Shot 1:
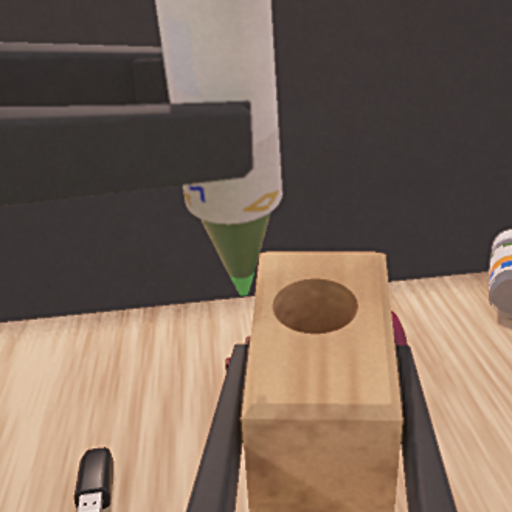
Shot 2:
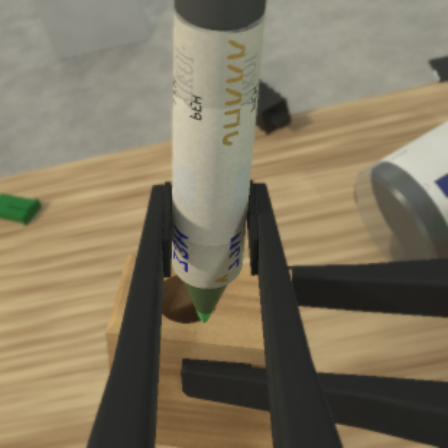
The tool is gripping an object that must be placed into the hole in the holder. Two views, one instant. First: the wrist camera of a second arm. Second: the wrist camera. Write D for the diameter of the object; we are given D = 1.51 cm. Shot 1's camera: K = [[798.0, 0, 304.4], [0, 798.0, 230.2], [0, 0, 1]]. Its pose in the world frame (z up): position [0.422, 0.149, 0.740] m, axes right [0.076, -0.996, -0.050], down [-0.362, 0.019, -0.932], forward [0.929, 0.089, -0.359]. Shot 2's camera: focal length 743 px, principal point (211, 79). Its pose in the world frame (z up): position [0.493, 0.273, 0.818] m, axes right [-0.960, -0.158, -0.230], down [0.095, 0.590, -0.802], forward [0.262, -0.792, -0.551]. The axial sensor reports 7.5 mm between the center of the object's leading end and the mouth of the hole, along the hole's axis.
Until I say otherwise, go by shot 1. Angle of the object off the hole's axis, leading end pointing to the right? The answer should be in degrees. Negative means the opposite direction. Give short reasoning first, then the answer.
Leading end at (243, 292)
30 mm back along its center line: (228, 139)
If it were straight, that would be at (233, 136)
The difference has a component of 5.0 px to the left
At about 6.74 px/mm, that's 5.0 / 6.74 = 0.7 mm
Its back end leans asin(0.7 / 30) = 1° that way, so its leading end points to the right
=> 1
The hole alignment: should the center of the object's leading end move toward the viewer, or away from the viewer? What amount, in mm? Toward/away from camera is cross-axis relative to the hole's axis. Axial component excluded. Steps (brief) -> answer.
Shot 1: leading end at (243, 292), hole at (315, 305)
Shot 2: leading end at (204, 320), hole at (187, 297)
Let g be the gap along the axis, d the offset away from shot 1's camera, and s the offset to the right in shot 1
s ≈ -12.5 mm
In shot 1 it looks 2.1 mm out along the axis: 0.76 g + 0.64 d + 0.04 s = 2.1
In shot 2 it looks 3.8 mm across the axis (right is positive): -1.0 d + 0.09 s = 3.8
Solving: g = 7.6 mm, d = -4.9 mm
=> Away, 4.9 mm
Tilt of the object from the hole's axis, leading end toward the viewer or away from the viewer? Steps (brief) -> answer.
If it were straight, the object would be seen about 51° from end-on
It's seen about 49° from end-on
Its back end leans 51 - 49 = 2° toward the viewer, so its leading end points away from the viewer
=> Away
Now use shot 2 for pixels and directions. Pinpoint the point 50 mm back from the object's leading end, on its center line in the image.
(212, 152)
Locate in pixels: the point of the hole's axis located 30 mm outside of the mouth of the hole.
(185, 207)
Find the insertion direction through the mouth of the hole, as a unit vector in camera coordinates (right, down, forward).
[-0.01, 0.83, 0.55]
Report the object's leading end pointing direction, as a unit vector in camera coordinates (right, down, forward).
[-0.04, 0.82, 0.57]
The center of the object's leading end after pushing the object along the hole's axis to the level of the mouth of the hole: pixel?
(204, 341)
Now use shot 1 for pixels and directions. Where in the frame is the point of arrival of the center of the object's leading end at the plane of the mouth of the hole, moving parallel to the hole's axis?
(246, 325)
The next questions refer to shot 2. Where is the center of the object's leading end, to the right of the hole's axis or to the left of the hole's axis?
Right
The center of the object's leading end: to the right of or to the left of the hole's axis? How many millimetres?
Right, 4.0 mm
